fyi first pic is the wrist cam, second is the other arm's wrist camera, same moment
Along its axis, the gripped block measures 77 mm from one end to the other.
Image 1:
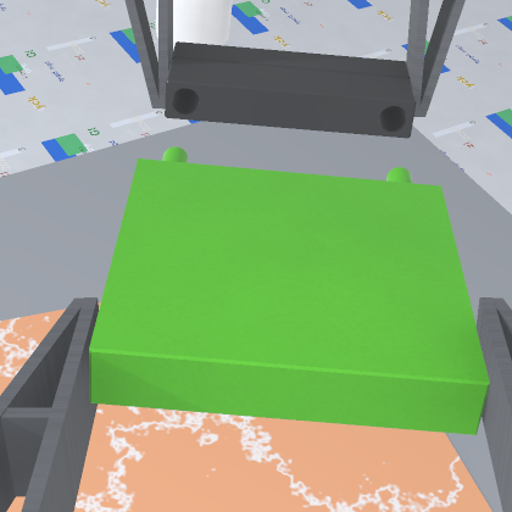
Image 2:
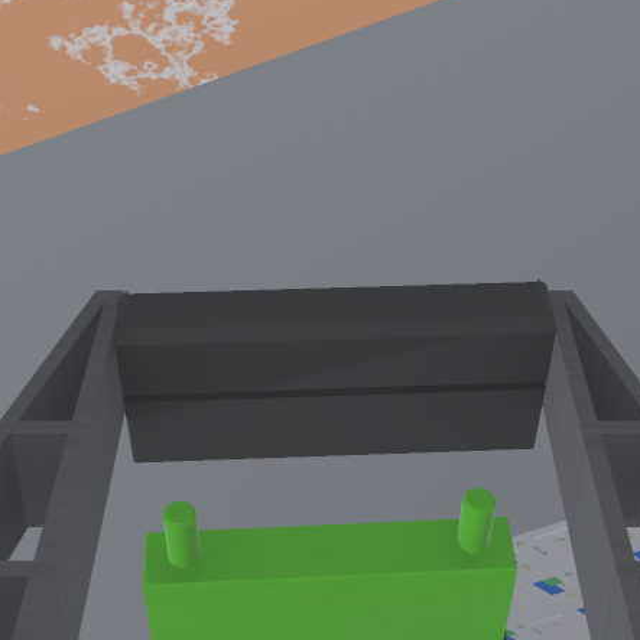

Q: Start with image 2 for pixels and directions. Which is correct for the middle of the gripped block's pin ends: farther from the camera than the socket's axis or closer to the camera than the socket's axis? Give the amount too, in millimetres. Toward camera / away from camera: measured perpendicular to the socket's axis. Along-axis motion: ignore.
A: 3.1 mm farther
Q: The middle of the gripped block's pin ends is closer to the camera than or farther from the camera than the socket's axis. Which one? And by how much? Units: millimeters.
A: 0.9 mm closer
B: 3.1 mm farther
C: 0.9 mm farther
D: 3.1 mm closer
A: B
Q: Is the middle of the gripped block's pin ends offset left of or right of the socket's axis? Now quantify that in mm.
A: 0.4 mm left
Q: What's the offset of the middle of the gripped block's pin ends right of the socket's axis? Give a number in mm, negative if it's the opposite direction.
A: -0.4
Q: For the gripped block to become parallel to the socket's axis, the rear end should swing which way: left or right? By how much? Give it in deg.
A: 0 degrees
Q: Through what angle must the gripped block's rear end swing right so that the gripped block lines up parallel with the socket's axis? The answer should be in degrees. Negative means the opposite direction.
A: 0
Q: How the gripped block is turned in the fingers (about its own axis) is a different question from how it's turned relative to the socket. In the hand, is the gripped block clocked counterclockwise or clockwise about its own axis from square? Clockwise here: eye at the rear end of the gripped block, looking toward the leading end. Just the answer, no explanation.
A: Clockwise
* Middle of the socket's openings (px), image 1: (289, 110)
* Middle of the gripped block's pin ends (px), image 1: (287, 166)
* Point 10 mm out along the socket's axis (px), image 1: (289, 128)
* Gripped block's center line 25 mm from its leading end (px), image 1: (287, 225)
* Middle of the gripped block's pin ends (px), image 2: (330, 505)
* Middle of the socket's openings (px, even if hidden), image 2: (333, 431)
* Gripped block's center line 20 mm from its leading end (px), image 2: (329, 575)
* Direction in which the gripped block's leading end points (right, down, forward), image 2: [0.01, -0.70, -0.71]
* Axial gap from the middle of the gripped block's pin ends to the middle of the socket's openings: 22.4 mm
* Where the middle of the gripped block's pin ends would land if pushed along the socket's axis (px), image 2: (331, 415)
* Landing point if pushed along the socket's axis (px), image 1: (287, 122)
